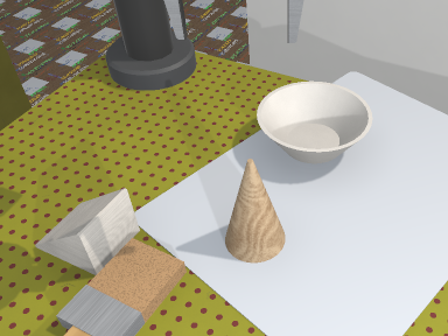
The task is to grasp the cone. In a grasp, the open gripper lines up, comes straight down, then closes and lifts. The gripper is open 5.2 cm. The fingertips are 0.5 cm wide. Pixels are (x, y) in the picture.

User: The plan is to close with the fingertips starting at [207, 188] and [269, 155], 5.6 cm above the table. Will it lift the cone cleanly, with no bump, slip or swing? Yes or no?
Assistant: No
